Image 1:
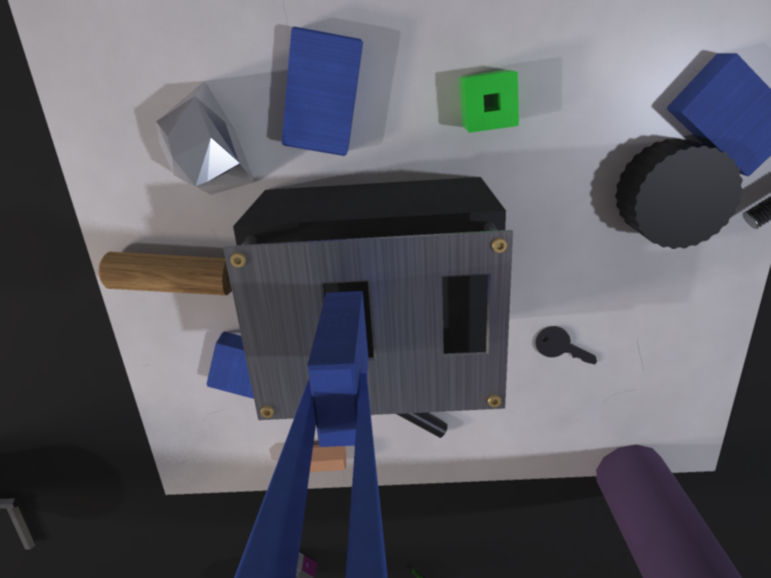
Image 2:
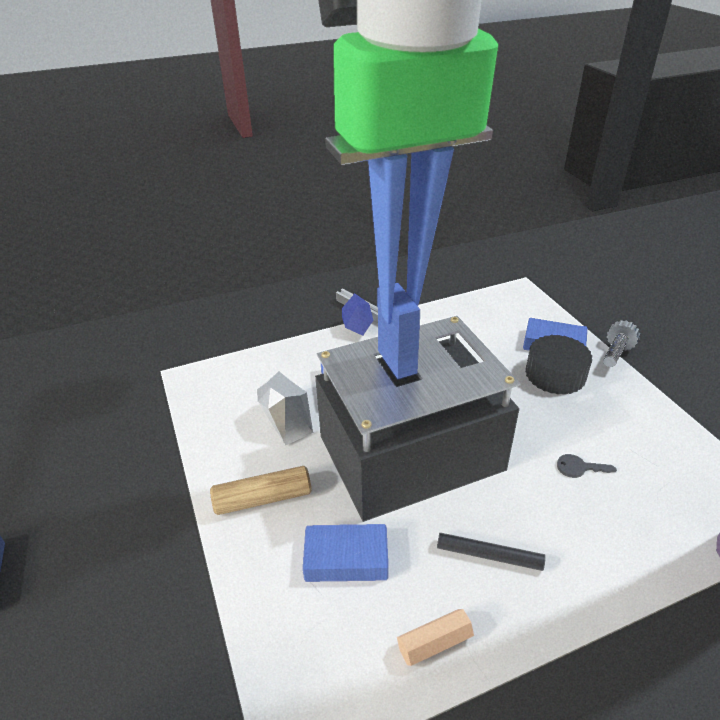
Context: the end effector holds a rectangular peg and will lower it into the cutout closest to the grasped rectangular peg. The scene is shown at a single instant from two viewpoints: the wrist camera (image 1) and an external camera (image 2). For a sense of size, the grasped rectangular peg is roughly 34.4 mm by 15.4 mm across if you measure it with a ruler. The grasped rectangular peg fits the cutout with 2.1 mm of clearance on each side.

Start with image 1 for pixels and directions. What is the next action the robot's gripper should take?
It's lined up and straight, so guide it straight in.

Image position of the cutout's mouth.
(349, 322)

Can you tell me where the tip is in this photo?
(348, 326)

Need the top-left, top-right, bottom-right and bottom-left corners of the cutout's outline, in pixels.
(322, 284), (367, 282), (374, 358), (331, 360)

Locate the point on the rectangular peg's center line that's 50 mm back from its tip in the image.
(337, 396)

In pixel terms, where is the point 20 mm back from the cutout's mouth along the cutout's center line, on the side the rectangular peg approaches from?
(345, 346)

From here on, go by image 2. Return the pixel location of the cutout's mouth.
(397, 366)

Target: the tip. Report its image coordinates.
(397, 362)

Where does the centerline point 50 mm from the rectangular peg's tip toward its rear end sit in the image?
(398, 305)

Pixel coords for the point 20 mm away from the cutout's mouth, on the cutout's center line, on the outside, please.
(398, 344)

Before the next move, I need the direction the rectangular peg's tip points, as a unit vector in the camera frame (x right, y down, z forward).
[0.02, 0.76, 0.65]

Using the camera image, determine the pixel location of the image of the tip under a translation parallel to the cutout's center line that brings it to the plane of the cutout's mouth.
(397, 366)

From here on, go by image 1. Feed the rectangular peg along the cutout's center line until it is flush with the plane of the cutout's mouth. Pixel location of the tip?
(348, 322)
